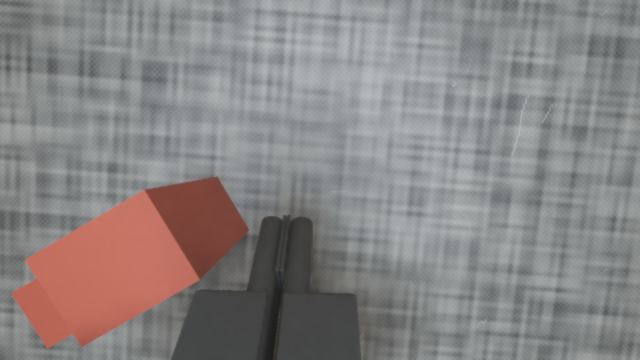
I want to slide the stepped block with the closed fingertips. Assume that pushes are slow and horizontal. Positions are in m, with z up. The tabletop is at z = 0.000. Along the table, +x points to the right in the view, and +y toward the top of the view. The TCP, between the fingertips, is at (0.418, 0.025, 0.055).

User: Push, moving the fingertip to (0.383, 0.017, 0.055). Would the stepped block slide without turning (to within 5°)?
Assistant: Yes

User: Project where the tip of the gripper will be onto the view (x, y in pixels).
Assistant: (178, 261)

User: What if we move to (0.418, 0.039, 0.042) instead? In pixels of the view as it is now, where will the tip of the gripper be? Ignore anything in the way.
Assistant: (292, 190)

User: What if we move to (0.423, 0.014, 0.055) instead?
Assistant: (303, 269)

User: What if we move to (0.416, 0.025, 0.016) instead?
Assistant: (293, 215)
